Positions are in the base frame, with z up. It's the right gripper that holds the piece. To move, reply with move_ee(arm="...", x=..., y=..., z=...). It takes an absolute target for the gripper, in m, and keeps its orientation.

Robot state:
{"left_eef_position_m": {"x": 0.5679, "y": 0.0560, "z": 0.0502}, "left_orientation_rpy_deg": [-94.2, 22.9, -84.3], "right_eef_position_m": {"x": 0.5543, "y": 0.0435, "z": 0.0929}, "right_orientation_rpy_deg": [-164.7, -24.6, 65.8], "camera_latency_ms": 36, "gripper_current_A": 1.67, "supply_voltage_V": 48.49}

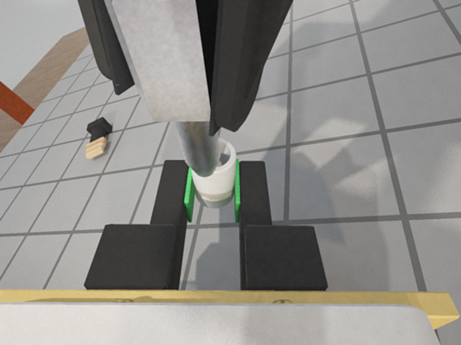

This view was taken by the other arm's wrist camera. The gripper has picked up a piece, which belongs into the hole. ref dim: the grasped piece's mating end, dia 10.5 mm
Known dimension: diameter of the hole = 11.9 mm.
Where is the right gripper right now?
{"x": 0.5543, "y": 0.0435, "z": 0.0929}
